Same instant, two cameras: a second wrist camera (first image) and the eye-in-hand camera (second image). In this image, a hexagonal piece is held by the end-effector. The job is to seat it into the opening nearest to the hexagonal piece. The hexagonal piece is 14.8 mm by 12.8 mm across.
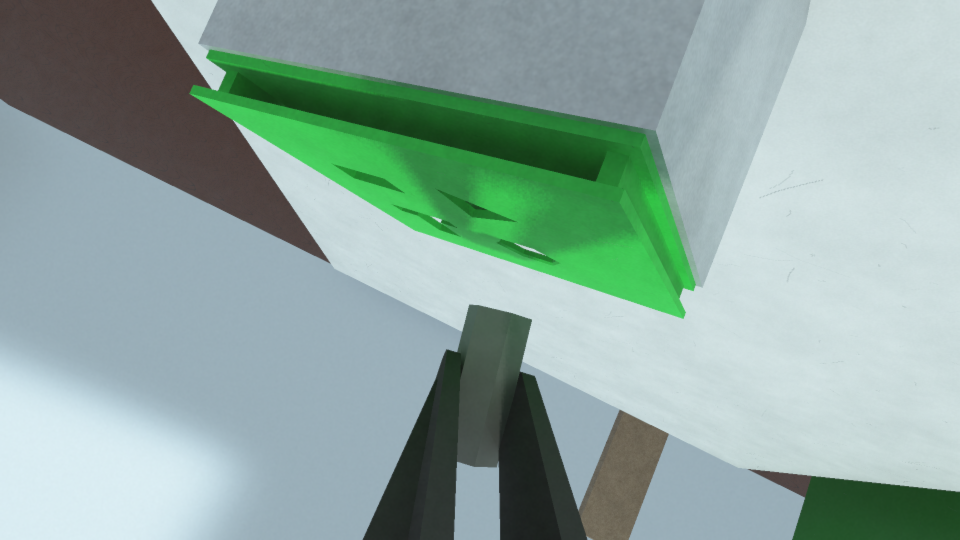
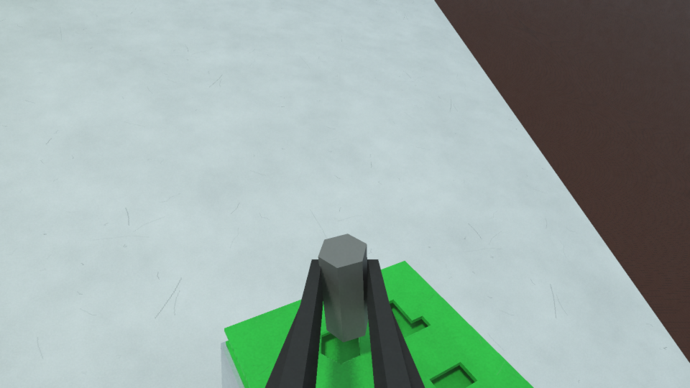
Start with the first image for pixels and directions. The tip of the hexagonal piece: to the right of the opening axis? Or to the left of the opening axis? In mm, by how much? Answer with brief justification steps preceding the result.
Tip at [500, 311], opening at [527, 252]
Gap along the axis ≈ 15.3 mm
Pushed straight in, it lands at [524, 249]
Its miss has a component of 3.8 px to the left
Scale that way ≈ 4.37 px/mm
Offset = 3.8 / 4.37 = 0.9 mm
Answer: left, 0.9 mm
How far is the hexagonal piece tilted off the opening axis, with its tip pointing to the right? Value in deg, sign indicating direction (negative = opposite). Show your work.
Tip at [500, 311]
30 mm back along its center line: [467, 445]
If it were straight, that would be at [450, 439]
The difference has a component of 17.9 px to the right
At about 4.58 px/mm, that's 17.9 / 4.58 = 3.9 mm
Its back end leans asin(3.9 / 30) = 7° that way, so its tip points to the left
Answer: -7
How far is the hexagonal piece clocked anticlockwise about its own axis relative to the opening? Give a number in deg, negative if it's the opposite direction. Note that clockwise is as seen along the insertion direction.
-13
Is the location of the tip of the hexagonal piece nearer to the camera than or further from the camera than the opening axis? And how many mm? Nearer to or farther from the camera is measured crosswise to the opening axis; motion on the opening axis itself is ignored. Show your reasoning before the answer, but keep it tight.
The first image: tip at [500, 311], opening at [527, 252]
The second image: tip at [347, 323], opening at [340, 343]
Let g be the gap along the axis, d the offset away from the first image's camera, and s the offset to the right in the first image
s ≈ -0.9 mm
In the first image it looks 14.5 mm out along the axis: 0.99 g + 0.14 d = 14.5
In the second image it looks 6.6 mm out along the axis: 0.62 g + 0.77 d - 0.17 s = 6.6
Solving: g = 15.2 mm, d = -3.9 mm
Answer: nearer, 3.9 mm
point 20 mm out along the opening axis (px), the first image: [496, 333]
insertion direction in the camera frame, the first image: [0.37, -0.93, 0.09]
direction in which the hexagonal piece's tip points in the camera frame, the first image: [0.24, -0.96, 0.11]
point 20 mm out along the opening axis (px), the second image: [344, 304]
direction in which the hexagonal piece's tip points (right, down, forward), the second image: [0.05, 0.82, 0.57]
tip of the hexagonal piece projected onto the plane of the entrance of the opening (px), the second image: [344, 353]
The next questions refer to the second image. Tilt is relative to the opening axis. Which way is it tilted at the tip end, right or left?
right
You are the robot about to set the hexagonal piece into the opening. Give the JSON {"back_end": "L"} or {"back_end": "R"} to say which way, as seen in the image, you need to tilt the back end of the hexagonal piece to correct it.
{"back_end": "R"}
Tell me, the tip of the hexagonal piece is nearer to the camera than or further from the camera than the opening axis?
nearer
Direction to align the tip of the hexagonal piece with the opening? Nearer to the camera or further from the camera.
further
